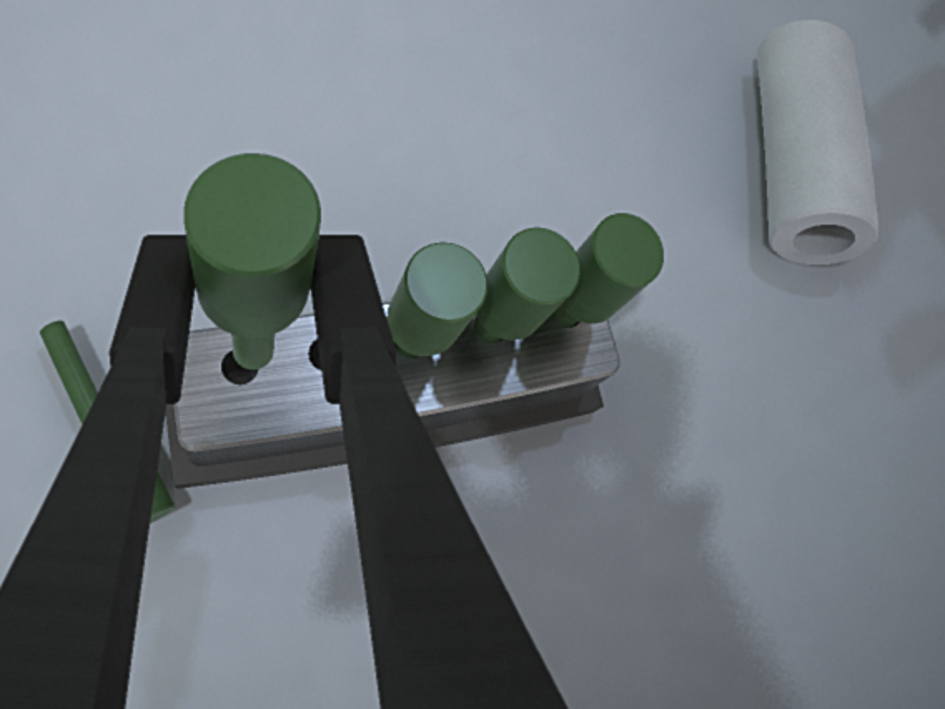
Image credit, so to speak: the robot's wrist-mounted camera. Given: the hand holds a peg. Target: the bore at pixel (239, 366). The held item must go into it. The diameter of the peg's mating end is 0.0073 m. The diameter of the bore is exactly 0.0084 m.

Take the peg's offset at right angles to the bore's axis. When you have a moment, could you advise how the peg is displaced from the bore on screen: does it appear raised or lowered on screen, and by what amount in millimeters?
Lowered, 6.8 mm
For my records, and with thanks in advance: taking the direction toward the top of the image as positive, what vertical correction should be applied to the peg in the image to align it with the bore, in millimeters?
+6.8 mm
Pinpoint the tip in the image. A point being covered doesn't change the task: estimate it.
(253, 350)
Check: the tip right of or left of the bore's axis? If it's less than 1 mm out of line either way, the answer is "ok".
right
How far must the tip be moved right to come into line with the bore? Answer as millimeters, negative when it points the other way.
-3.0
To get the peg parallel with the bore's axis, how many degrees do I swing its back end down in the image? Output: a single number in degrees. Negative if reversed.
1
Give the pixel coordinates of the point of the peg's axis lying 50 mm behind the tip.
(252, 231)
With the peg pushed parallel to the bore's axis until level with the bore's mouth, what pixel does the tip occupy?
(253, 396)
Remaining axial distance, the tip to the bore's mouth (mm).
Can't tell exactly when looking along the axis: roughly 28 to 47 mm. A side view would settle it.
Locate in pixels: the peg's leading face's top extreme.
(253, 330)
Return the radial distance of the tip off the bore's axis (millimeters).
7.4 mm
